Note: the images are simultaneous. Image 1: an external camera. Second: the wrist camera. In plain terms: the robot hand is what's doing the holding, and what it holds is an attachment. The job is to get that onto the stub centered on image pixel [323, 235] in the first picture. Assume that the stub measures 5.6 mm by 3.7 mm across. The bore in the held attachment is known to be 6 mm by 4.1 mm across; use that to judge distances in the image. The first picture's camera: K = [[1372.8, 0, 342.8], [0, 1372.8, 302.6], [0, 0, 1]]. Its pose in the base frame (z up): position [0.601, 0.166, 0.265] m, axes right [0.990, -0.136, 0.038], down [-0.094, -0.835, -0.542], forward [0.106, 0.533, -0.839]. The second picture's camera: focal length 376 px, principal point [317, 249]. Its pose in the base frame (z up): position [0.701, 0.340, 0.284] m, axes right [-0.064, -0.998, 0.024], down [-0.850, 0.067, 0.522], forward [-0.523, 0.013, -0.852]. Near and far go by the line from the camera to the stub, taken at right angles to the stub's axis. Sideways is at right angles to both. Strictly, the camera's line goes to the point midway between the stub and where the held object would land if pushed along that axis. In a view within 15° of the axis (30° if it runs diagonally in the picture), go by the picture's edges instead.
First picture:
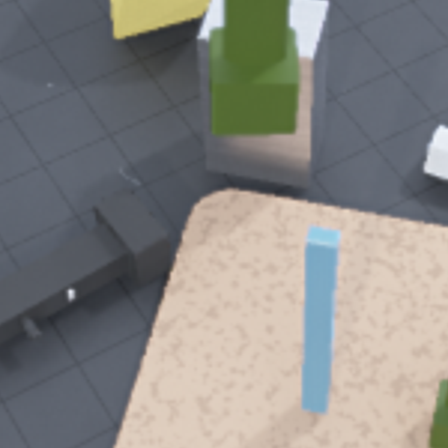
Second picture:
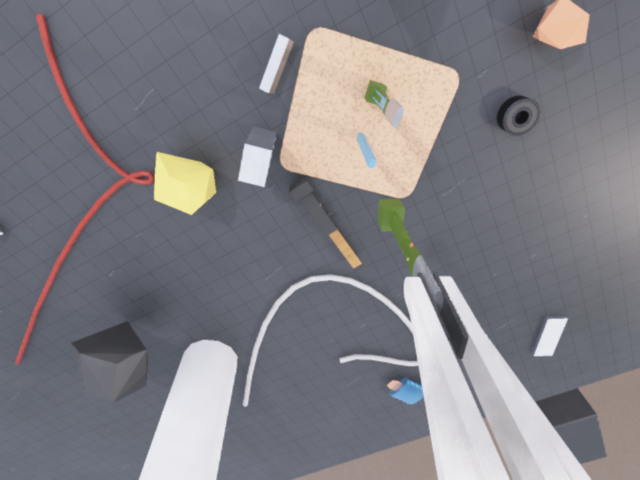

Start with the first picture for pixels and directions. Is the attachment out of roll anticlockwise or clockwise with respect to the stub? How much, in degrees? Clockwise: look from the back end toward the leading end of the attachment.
16 deg anticlockwise

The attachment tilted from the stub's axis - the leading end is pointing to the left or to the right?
left

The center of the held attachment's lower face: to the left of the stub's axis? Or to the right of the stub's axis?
left

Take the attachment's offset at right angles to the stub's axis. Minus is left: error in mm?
-11.8 mm

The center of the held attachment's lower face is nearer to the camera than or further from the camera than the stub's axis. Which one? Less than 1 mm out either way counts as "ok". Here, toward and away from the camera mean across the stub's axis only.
nearer

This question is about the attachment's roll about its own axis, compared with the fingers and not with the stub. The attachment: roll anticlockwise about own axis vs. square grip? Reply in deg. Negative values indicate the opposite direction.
0

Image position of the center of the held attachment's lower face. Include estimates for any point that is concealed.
[252, 108]

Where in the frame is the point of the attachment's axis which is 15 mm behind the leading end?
[255, 40]

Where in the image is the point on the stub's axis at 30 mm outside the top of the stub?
[327, 125]

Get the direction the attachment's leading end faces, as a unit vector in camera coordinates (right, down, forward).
[-0.08, 0.53, 0.84]

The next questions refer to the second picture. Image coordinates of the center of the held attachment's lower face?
[388, 210]

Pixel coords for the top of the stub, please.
[372, 164]

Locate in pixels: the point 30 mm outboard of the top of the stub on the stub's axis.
[380, 182]

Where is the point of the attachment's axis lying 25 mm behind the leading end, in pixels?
[399, 231]

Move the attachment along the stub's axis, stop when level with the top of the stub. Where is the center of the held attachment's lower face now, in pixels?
[376, 182]

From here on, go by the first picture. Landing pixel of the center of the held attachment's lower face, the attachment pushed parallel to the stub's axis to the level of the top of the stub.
[256, 253]

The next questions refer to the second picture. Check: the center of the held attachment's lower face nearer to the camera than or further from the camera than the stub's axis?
further

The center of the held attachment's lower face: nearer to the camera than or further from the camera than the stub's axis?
further

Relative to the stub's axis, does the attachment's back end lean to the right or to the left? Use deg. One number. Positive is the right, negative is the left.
2

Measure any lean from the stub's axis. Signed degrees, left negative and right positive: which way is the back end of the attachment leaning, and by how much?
+2°
